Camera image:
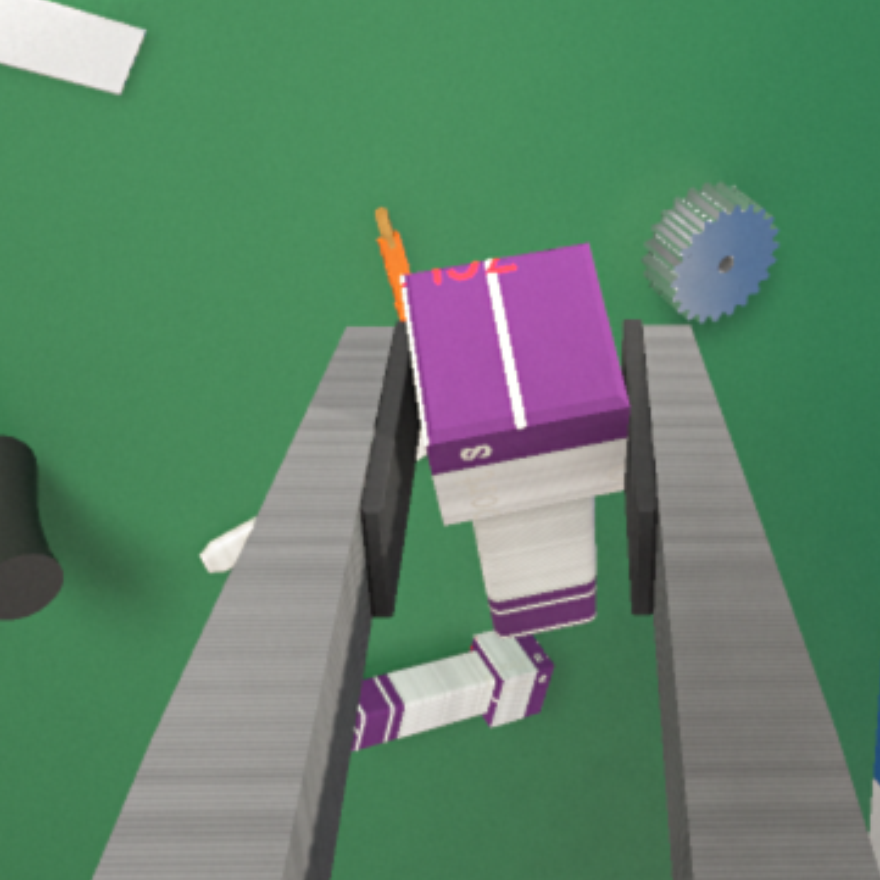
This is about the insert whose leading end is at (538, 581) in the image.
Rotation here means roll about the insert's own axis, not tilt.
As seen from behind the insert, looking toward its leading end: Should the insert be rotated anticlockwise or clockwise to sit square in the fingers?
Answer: Clockwise
